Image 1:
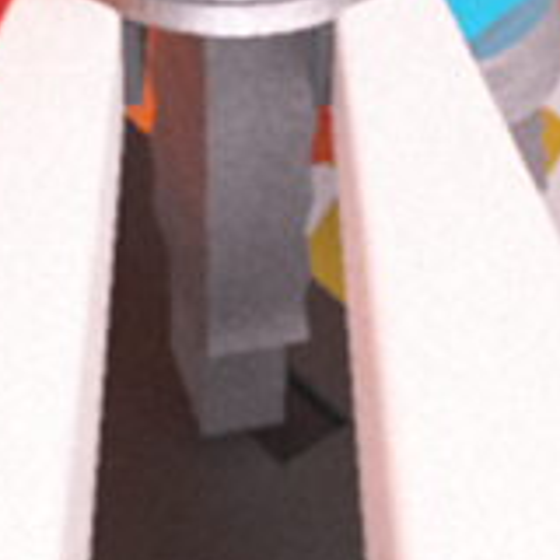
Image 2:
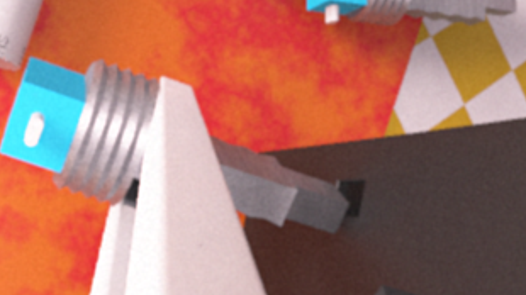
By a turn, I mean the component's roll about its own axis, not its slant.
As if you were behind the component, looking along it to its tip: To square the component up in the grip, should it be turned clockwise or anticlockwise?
clockwise

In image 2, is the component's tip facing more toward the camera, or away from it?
away

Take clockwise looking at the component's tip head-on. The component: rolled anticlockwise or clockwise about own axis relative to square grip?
clockwise

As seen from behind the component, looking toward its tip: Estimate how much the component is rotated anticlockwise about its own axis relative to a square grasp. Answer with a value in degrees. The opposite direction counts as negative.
14

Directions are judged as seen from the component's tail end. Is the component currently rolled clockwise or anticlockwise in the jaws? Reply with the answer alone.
anticlockwise
